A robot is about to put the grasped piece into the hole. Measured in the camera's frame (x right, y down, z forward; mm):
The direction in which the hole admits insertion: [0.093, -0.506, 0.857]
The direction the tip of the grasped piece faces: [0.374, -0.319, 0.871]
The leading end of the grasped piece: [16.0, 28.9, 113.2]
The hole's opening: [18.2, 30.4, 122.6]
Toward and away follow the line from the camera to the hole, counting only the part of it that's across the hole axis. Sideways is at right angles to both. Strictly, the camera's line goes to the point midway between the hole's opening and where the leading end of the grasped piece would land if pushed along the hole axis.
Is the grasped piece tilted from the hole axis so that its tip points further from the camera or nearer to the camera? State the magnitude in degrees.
further, 12 deg

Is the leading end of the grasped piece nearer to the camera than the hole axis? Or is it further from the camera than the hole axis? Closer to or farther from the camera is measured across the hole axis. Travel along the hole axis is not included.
nearer

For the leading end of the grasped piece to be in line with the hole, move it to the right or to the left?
right

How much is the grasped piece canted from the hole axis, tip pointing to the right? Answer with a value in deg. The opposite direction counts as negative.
16
